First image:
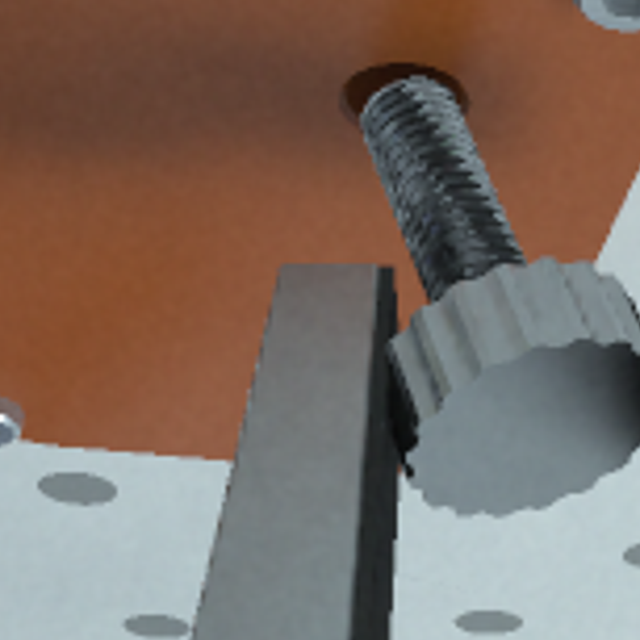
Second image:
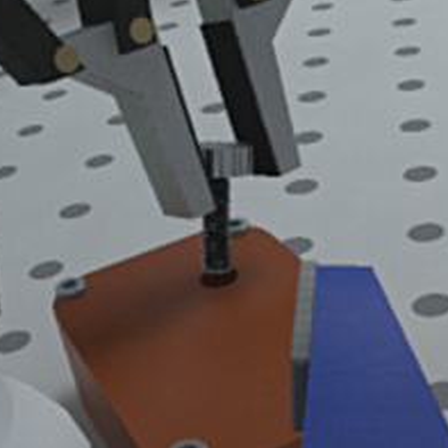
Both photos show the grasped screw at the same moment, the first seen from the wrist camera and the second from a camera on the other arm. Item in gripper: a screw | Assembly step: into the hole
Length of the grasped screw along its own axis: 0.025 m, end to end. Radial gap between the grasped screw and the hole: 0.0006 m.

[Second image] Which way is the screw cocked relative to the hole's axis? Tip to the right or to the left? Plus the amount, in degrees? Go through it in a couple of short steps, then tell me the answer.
Tip at (216, 270)
20 mm back along its center line: (216, 168)
If it were straight, that would be at (196, 179)
The difference has a component of 21.2 px to the right
At about 5.26 px/mm, that's 21.2 / 5.26 = 4.0 mm
Its back end leans asin(4.0 / 20) = 12° that way, so its tip points to the left
Answer: Left, 12°
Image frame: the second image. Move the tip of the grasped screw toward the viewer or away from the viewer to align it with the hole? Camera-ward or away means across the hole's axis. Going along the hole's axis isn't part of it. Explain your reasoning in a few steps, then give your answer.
The second image: tip at (216, 270), hole at (218, 276)
The first image: tip at (405, 110), hole at (403, 102)
Let g be the gap along the axis, d the offset away from the second image's camera, and s the offset to the right in the second image
s ≈ -0.2 mm
In the second image it looks 1.3 mm out along the axis: 0.87 g + 0.5 d = 1.3
In the first image it looks 0.5 mm out along the axis: 0.81 g - 0.53 d + 0.25 s = 0.5
Solving: g = 1.1 mm, d = 0.7 mm
Answer: Toward
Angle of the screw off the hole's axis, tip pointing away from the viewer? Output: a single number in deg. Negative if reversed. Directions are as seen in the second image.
-17
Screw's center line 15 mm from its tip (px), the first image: (482, 294)
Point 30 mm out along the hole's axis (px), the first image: (385, 575)
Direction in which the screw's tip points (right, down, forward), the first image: [-0.31, -0.68, 0.67]
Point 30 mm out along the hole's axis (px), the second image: (189, 137)
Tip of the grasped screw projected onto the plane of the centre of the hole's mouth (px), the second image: (217, 275)
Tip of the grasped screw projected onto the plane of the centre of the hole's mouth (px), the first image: (406, 95)
